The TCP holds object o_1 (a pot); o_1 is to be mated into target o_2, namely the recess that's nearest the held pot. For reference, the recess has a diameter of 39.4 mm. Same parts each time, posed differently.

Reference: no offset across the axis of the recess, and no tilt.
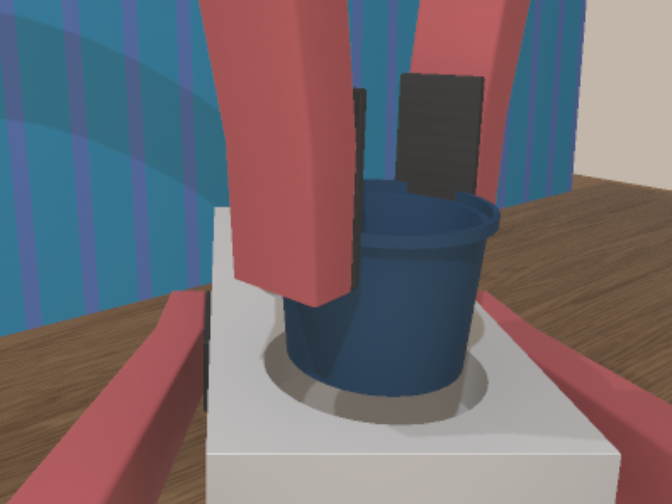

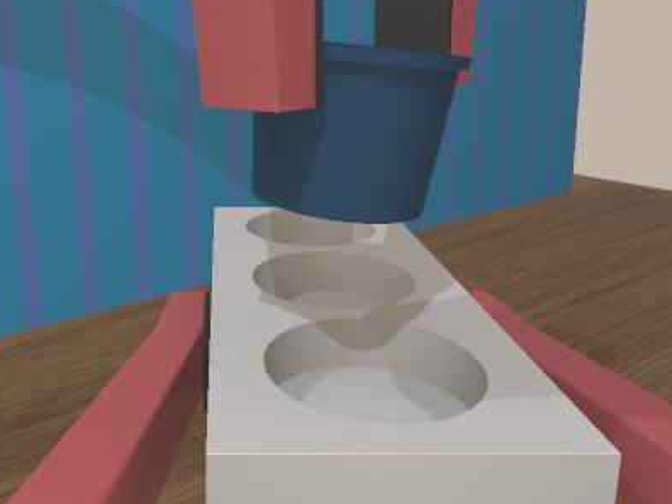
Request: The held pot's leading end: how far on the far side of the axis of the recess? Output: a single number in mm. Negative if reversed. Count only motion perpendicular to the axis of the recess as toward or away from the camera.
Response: +6.5
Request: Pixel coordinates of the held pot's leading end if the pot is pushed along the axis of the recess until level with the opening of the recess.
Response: [330, 343]

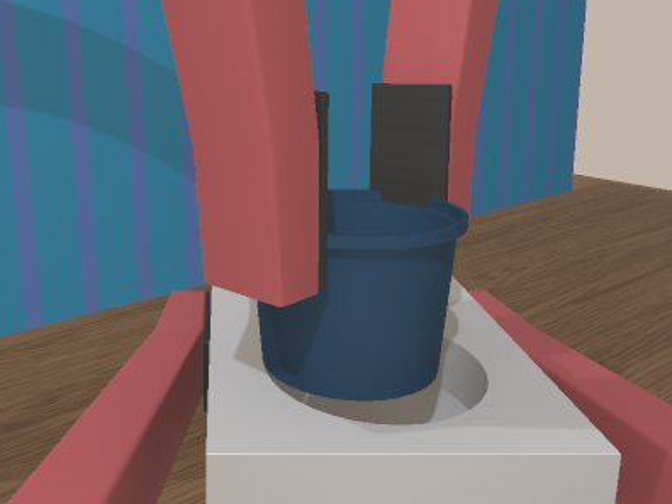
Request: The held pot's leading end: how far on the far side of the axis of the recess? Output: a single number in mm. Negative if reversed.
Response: -1.2
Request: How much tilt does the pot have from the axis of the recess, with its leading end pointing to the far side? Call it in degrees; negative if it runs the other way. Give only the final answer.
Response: -3
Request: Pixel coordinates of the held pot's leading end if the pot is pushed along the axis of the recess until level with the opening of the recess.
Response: [348, 363]

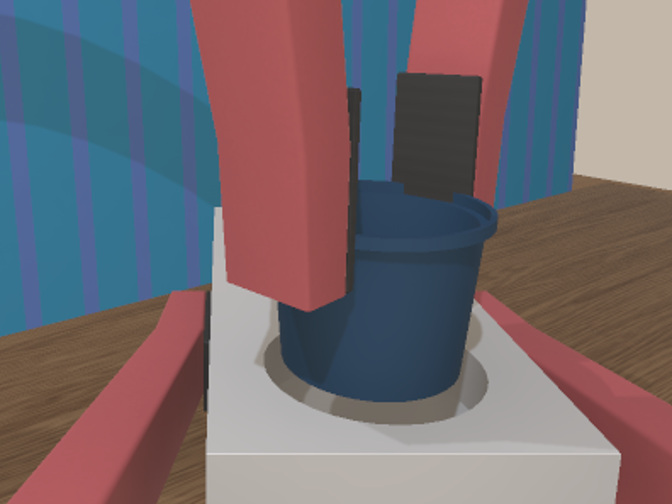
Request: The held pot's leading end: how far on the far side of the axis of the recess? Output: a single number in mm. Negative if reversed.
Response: -2.2
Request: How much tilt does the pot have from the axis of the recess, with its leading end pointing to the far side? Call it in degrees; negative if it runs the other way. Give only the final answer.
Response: 0
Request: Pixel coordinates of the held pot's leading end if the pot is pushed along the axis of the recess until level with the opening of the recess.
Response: [367, 368]

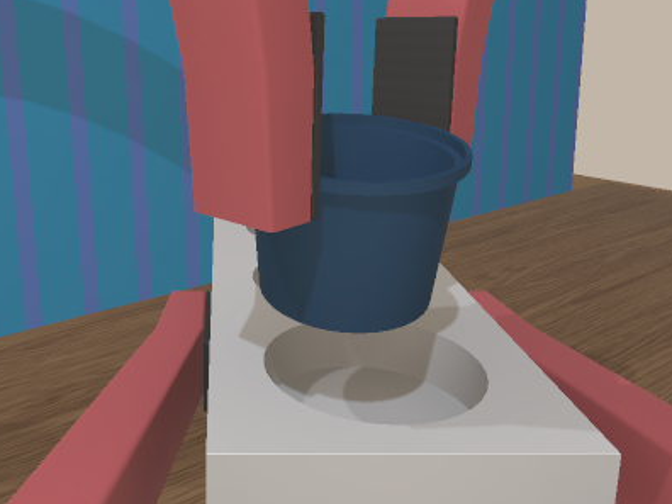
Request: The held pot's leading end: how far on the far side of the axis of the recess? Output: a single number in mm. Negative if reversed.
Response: +3.8
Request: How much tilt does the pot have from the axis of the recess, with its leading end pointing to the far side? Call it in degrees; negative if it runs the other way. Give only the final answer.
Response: +8
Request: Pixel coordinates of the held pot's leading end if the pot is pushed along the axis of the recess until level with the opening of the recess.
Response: [340, 350]

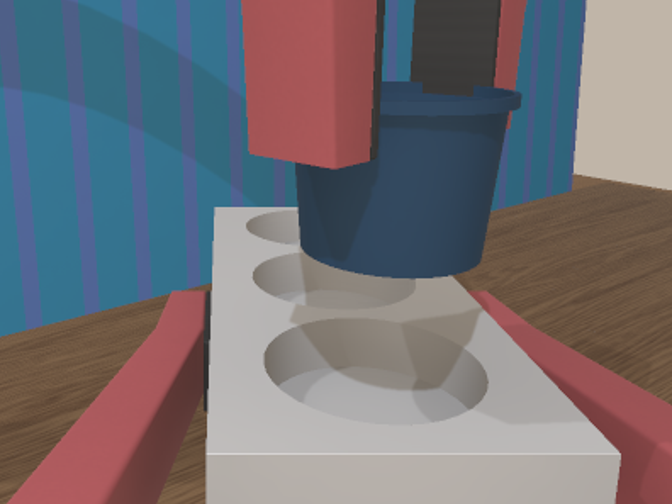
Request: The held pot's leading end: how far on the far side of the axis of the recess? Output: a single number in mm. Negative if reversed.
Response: +1.7
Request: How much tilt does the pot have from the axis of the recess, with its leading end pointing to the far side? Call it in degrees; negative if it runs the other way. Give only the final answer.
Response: 0
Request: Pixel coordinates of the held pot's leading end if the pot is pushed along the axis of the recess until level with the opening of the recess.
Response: [382, 359]

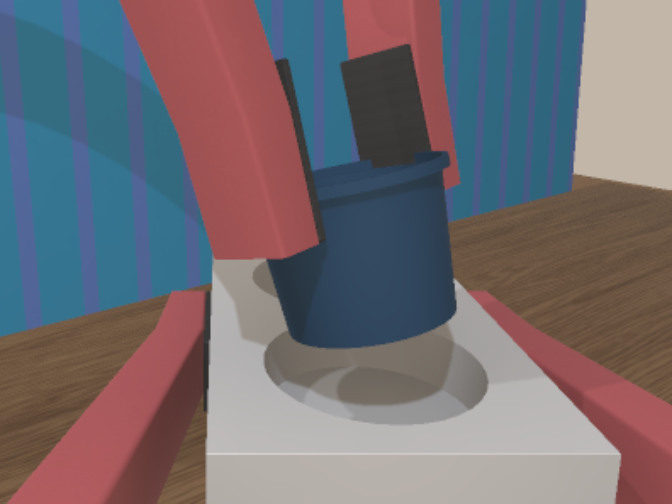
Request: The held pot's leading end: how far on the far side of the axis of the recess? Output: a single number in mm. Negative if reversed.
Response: +5.2
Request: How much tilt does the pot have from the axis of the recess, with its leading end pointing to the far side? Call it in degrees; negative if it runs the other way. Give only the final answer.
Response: -6
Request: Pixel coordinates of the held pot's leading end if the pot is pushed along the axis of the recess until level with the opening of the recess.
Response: [369, 349]

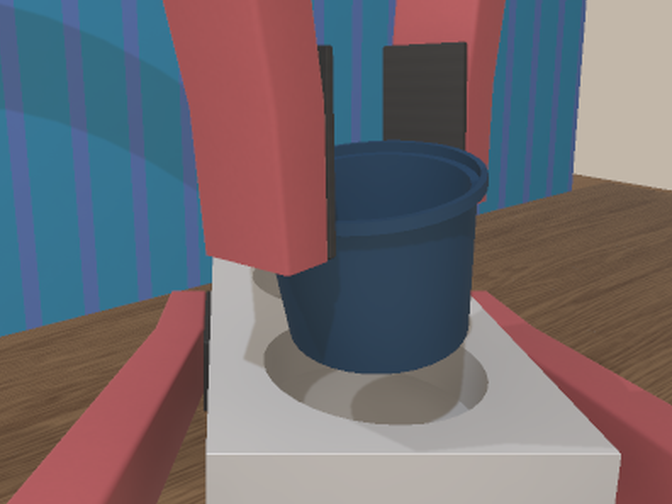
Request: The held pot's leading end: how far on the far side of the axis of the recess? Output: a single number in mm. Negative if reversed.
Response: -0.3
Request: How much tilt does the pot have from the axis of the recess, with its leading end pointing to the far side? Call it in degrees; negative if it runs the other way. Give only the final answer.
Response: +8
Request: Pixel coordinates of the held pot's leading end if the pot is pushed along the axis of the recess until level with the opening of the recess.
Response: [374, 364]
